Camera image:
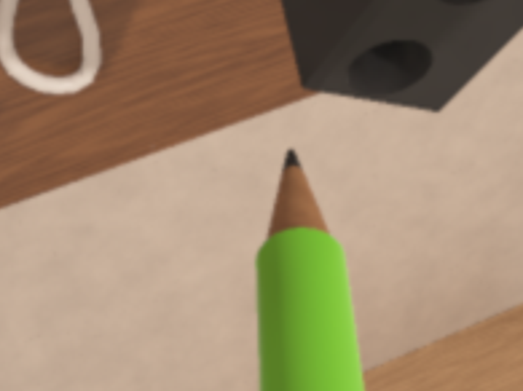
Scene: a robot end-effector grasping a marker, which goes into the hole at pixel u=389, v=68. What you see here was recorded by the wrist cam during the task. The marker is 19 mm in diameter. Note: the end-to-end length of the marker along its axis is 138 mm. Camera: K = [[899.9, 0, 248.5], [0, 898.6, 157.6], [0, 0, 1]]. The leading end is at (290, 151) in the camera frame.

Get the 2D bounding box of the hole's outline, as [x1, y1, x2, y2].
[346, 39, 432, 95]
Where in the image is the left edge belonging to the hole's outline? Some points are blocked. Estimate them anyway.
(346, 80)
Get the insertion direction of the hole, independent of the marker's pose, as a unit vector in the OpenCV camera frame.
[-0.16, -0.83, 0.53]
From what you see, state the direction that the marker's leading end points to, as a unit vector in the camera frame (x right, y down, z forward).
[-0.02, -0.62, 0.78]
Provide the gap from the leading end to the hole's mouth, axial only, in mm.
2.0 mm
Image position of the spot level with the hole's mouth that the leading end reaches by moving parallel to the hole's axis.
(289, 144)
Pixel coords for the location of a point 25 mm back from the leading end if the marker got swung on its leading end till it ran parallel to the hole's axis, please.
(311, 241)
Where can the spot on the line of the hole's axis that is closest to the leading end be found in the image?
(391, 75)
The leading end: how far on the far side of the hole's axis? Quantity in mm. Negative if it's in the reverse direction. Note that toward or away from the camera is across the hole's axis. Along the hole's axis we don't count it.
19.9
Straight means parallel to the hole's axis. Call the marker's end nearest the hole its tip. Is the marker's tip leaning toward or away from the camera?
It's leaning away from the camera.
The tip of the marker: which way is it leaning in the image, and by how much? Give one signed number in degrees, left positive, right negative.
-3°
